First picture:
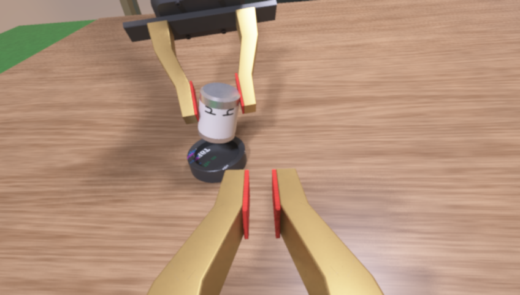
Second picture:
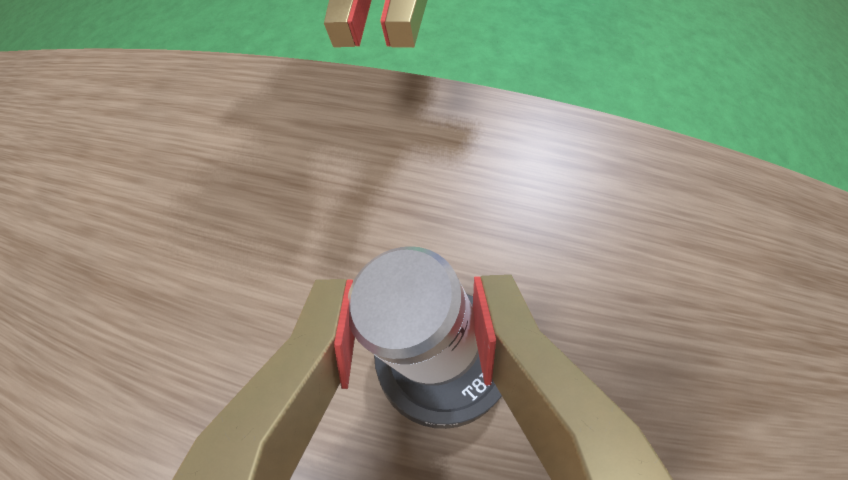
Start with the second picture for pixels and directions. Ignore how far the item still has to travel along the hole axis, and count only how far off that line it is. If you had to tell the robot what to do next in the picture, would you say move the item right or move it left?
I'd say move it right.

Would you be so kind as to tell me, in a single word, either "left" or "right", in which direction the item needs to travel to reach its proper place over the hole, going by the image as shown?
right

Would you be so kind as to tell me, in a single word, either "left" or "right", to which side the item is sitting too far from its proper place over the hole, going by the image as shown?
left

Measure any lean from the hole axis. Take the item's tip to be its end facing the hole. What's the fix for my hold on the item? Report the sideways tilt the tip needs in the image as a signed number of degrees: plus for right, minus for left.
-15°

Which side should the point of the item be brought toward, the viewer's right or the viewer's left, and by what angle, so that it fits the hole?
The viewer's left, 15°

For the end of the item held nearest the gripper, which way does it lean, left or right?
left

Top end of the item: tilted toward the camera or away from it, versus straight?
Toward

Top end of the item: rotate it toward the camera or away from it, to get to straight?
Away

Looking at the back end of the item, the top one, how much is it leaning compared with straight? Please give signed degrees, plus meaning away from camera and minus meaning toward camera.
-3°

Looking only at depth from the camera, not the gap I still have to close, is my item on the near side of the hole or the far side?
It's on the near side.

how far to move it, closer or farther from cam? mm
farther, 0.6 mm

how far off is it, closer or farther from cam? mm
closer, 0.6 mm
